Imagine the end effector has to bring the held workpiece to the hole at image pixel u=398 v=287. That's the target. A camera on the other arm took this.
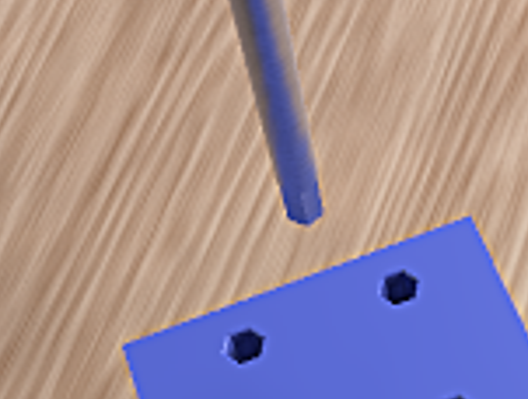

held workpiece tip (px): (304,209)
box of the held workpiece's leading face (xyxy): [285, 192, 323, 226]
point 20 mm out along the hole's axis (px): (376,211)
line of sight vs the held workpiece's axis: 29°
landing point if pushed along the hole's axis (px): (340,307)
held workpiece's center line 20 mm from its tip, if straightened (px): (270,115)

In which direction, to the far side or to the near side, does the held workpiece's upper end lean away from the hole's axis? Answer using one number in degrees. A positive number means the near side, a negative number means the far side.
10

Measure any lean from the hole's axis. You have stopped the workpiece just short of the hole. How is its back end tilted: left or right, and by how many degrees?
Right, 4°

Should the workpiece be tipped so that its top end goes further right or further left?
left

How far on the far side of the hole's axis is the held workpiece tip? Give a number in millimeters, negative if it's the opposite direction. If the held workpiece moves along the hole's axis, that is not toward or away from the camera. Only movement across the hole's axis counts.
-0.4

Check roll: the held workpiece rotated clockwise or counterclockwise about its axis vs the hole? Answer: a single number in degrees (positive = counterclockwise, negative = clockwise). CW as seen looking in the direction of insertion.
20

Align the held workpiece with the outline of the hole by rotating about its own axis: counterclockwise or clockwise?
clockwise
